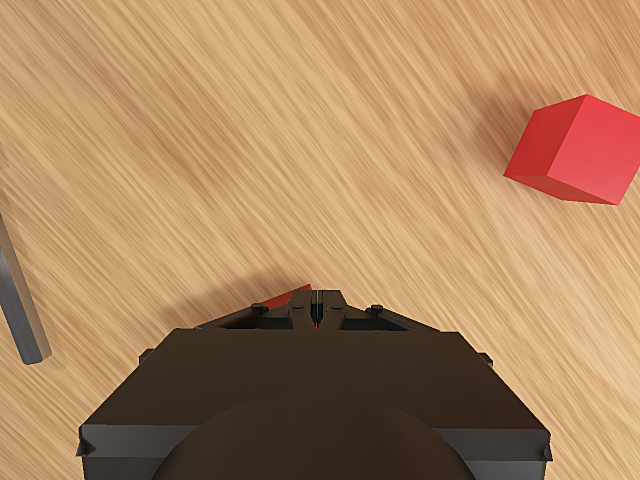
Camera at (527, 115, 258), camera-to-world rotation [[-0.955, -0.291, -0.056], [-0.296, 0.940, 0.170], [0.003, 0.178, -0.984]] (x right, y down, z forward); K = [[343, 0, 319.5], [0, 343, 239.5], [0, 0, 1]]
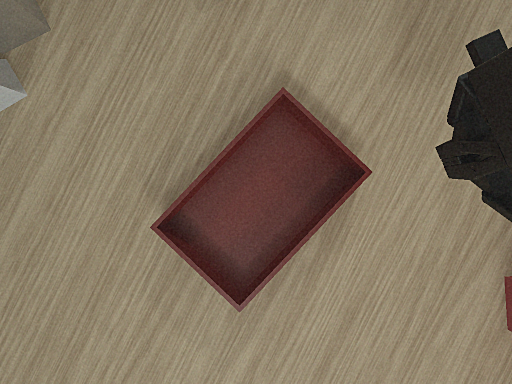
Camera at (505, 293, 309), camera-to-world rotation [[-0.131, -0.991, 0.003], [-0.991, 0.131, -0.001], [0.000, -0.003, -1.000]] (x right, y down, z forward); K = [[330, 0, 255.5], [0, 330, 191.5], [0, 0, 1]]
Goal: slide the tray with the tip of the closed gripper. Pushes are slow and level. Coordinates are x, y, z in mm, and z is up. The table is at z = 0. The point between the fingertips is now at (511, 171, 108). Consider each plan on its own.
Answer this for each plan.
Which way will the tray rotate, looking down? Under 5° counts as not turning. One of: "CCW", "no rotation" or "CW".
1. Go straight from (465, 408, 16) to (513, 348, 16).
CW
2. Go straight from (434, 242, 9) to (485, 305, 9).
CW
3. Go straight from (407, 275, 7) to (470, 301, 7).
CW
